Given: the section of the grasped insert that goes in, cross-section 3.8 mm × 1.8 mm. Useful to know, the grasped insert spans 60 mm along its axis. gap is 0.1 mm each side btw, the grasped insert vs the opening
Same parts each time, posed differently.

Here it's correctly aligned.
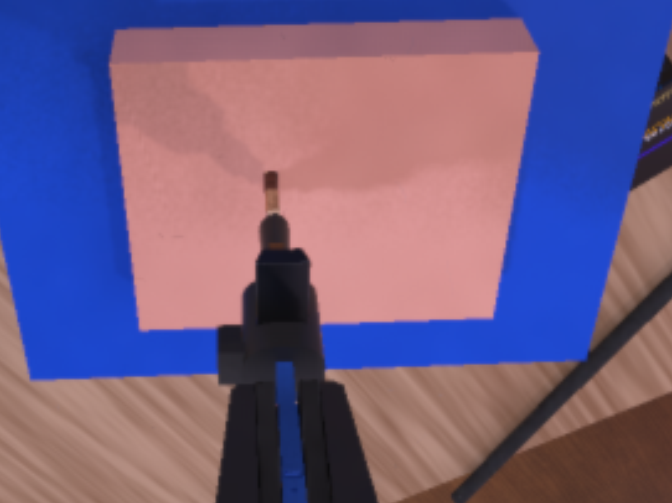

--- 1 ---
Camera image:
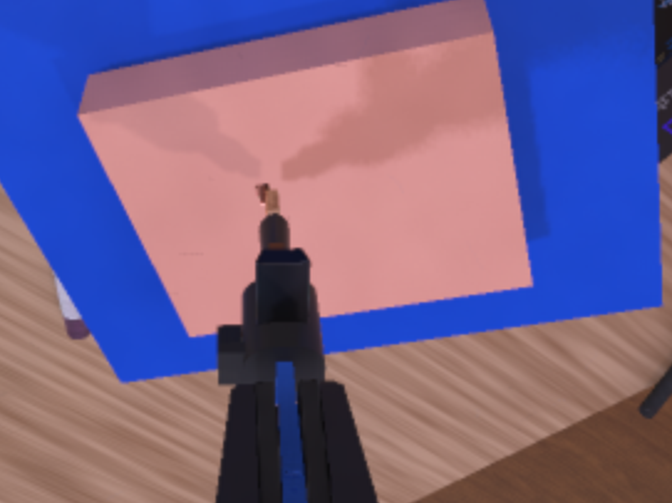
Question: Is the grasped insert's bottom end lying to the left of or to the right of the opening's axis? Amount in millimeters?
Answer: 1.1 mm right

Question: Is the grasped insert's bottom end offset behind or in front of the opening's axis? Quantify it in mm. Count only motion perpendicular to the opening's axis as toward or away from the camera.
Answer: 3.7 mm in front
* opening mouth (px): (264, 194)
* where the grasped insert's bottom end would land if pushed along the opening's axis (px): (272, 176)
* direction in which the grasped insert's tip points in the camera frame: [-0.04, -0.54, 0.84]
